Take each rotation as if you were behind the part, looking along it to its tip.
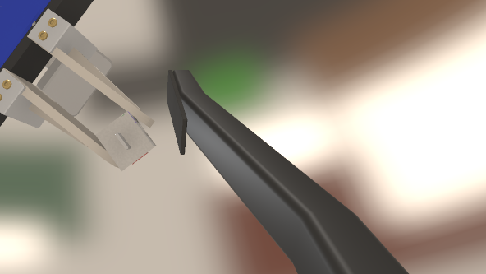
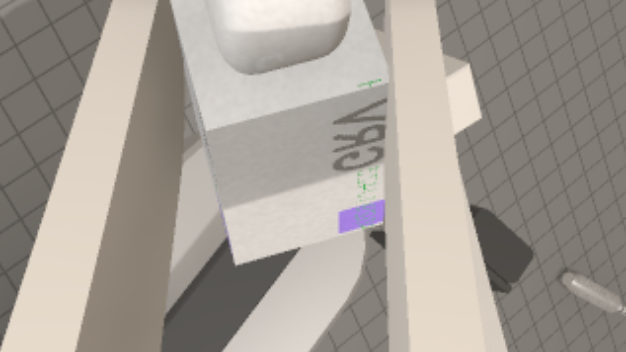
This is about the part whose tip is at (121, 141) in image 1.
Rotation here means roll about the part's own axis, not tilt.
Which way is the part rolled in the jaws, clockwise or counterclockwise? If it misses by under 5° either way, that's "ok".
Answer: counterclockwise

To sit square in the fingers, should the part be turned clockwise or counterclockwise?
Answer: clockwise

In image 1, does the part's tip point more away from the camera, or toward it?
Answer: toward
